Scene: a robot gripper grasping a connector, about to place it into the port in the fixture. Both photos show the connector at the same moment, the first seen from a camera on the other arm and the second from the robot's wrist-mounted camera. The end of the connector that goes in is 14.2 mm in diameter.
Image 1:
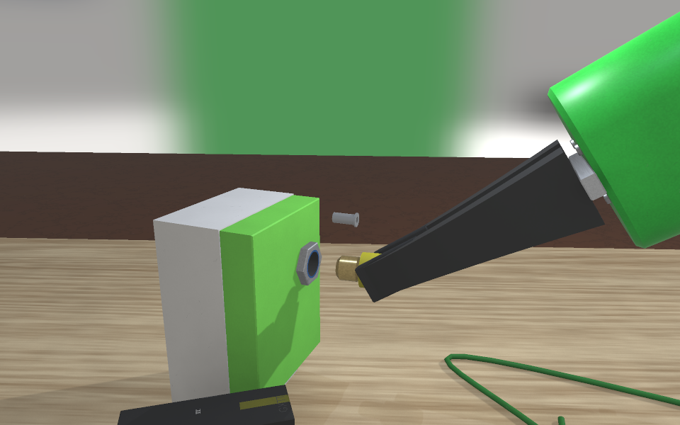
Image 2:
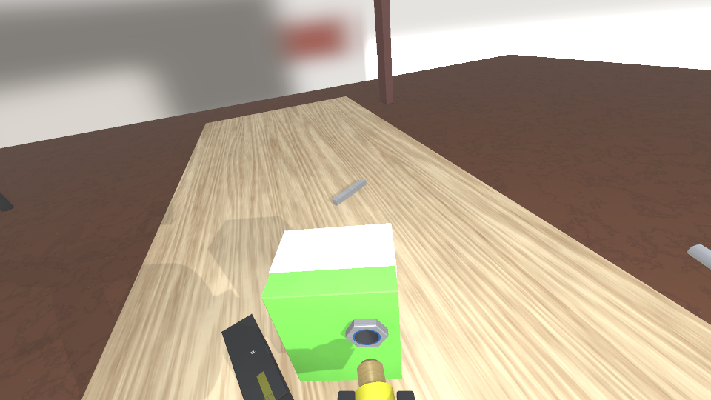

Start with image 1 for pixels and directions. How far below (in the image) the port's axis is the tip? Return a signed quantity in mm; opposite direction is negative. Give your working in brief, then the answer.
Tip at x=337, y=267, port at x=313, y=263
Gap along the axis ≈ 14.8 mm
Pushed straight in, it lands at x=314, y=263
Its miss has a component of 0.6 px toward the top of the picture
Scale that way ≈ 1.73 px/mm
Offset = 0.6 / 1.73 = 0.3 mm
Final answer: -0.3
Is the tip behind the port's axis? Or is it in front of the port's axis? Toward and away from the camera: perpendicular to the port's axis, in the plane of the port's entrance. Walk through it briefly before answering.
Image 1: tip at x=337, y=267, port at x=313, y=263
Image 2: tip at x=369, y=363, port at x=366, y=337
Let g be the gap along the axis, d the offset away from image 1's camera, and s the offset downward in image 1
s ≈ -0.4 mm
In image 1 it looks 14.1 mm out along the axis: 0.92 g + 0.4 d = 14.1
In image 2 it looks 1.3 mm across the axis (right is positive): 0.94 d - 0.33 s = 1.3
Solving: g = 14.8 mm, d = 1.2 mm
Final answer: Behind
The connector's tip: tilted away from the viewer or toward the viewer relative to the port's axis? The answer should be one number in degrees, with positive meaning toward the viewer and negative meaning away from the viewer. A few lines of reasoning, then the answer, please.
Tip at x=337, y=267
10 mm back along its center line: x=354, y=269
If it were straight, that would be at x=354, y=270
The difference has a component of 0.7 px away from the viewer
At about 0.56 px/mm, that's 0.7 / 0.56 = 1.2 mm
Its rear end leans asin(1.2 / 10) = 7° that way, so its tip points toward the viewer
Final answer: 7
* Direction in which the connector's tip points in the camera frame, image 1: [-0.97, -0.07, 0.24]
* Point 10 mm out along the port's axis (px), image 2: x=366, y=354
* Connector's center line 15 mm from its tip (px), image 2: x=373, y=394
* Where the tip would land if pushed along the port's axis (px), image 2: x=369, y=337
